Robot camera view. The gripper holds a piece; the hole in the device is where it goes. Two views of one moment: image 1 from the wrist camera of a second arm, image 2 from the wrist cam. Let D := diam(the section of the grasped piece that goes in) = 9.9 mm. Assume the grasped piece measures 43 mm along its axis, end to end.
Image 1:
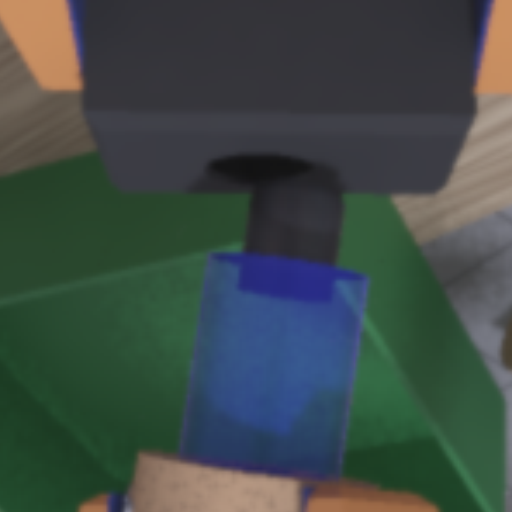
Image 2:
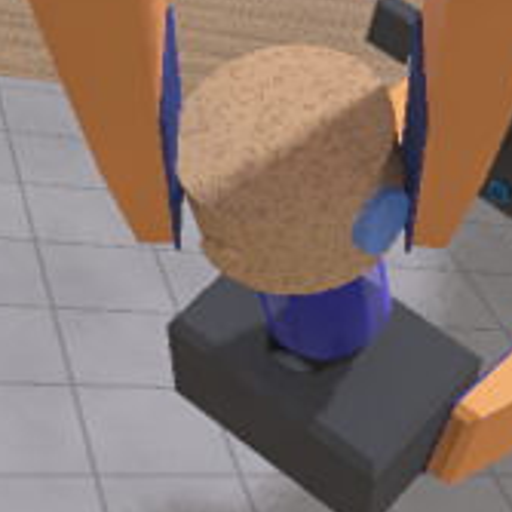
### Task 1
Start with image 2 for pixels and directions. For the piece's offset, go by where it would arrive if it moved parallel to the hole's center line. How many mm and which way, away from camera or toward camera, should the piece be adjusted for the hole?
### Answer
1 mm away from the camera.
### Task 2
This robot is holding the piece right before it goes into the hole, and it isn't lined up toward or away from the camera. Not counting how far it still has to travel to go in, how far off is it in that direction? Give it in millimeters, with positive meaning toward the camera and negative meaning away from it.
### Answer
+1 mm
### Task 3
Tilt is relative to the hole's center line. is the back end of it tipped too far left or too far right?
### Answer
left
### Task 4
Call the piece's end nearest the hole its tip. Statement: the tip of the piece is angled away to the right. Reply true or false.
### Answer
true
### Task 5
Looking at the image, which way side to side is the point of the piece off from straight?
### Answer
Right
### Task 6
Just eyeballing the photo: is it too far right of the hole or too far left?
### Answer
It's too far right.
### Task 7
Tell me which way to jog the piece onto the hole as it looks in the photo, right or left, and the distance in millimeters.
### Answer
Left, 4 millimeters
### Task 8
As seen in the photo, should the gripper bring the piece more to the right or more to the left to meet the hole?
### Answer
It should bring it more to the left.
